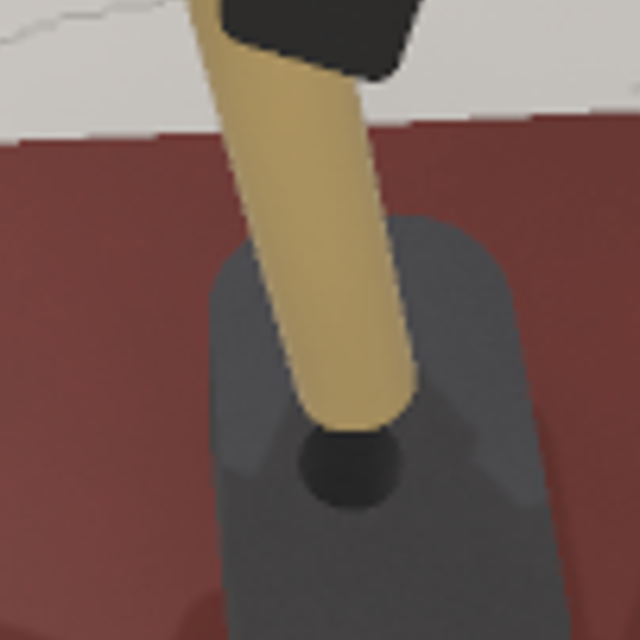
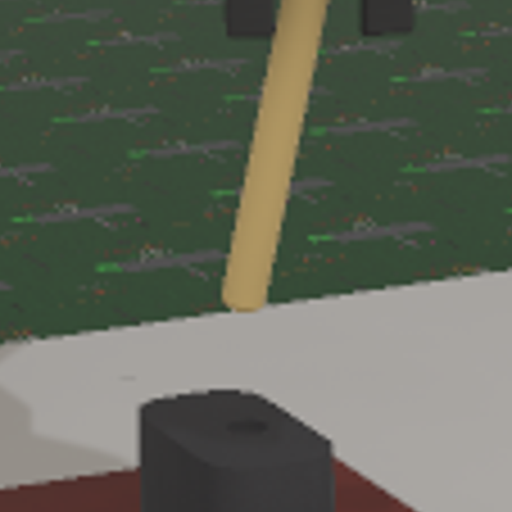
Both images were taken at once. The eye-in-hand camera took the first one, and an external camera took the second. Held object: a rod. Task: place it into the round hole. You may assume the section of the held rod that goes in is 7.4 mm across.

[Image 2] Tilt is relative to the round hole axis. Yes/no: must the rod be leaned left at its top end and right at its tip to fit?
yes
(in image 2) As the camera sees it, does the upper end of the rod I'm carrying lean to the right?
Yes
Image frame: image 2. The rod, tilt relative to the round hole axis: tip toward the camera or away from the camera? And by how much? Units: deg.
2° away
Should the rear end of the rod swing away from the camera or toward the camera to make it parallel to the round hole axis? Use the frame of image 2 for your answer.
away
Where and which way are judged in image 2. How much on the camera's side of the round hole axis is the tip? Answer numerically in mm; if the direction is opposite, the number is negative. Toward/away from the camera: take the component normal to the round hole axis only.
-4
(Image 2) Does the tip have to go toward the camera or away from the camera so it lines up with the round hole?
toward
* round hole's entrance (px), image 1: [351, 462]
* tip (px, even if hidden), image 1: [359, 391]
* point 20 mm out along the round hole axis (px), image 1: [369, 329]
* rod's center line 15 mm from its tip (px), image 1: [323, 248]
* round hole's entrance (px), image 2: [247, 426]
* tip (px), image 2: [241, 308]
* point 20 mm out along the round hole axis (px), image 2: [244, 312]
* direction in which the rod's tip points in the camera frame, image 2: [-0.18, 0.92, 0.34]
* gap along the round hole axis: 20 mm
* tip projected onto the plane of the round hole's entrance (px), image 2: [243, 419]
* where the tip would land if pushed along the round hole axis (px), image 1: [342, 516]
